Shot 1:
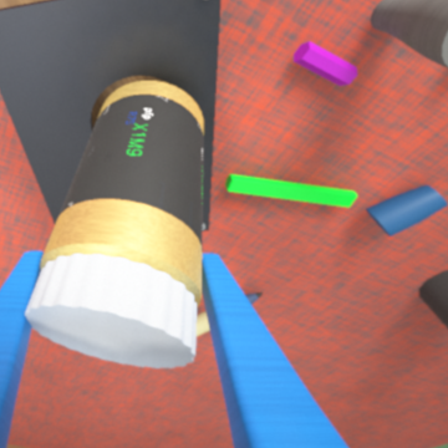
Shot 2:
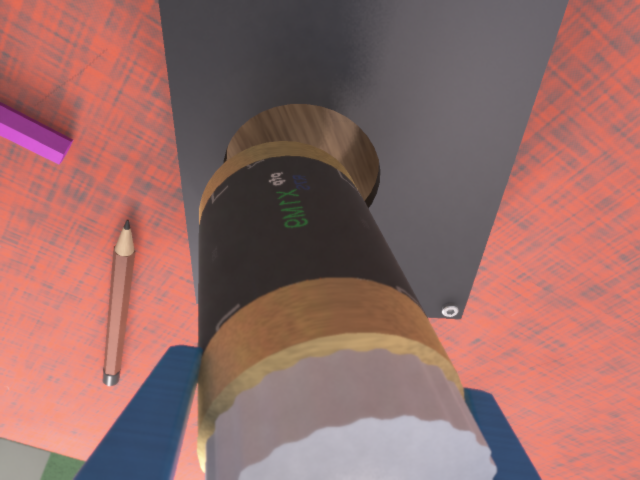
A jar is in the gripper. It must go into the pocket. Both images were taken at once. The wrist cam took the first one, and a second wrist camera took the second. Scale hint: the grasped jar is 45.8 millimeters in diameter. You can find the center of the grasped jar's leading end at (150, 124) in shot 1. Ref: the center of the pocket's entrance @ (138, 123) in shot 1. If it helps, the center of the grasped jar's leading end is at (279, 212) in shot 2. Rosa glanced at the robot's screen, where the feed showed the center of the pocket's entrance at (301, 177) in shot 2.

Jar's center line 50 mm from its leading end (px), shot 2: (309, 330)
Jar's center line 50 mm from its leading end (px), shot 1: (132, 214)
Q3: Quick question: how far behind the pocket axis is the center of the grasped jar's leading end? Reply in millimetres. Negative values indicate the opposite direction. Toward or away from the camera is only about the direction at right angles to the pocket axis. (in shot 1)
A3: -5.0
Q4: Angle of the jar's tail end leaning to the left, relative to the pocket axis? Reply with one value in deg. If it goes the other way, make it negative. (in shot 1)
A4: 12
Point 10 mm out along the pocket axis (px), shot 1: (139, 133)
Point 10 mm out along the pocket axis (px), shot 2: (299, 196)
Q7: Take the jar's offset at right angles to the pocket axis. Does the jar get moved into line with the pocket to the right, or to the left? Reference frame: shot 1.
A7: left
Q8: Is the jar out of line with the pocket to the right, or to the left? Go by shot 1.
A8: right
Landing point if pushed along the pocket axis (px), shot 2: (283, 190)
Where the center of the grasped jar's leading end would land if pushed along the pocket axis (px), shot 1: (148, 112)
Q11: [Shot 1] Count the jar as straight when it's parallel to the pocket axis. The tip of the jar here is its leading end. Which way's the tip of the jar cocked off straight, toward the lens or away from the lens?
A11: Toward
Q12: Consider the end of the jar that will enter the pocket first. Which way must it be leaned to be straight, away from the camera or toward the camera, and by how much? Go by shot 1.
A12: Away from the camera, 7°
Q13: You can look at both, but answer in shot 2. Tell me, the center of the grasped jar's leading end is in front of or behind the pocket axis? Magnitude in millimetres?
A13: Behind, 5.4 mm
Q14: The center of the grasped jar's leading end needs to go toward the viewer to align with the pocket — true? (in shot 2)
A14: Yes
